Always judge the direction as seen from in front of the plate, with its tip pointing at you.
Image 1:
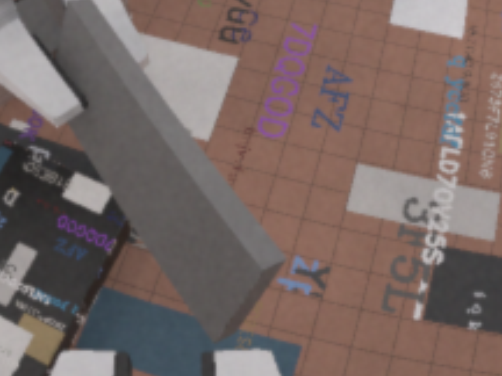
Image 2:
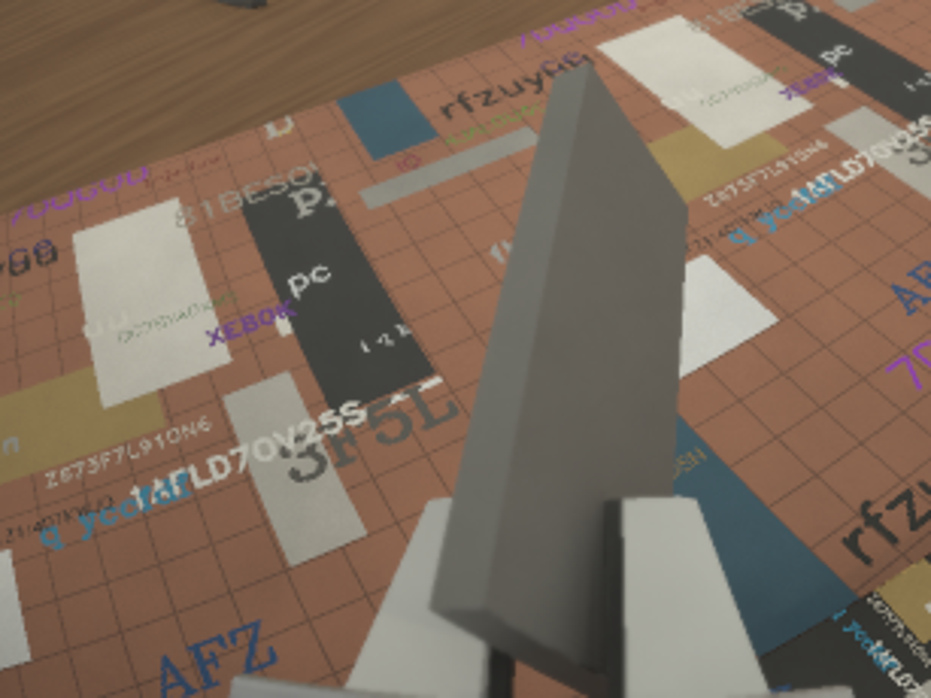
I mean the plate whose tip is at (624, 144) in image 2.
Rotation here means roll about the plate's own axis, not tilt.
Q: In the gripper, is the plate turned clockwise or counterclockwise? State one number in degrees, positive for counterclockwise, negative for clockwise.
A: -26

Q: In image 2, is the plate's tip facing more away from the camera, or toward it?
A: away

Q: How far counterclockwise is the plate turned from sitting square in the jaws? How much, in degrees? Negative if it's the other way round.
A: -26
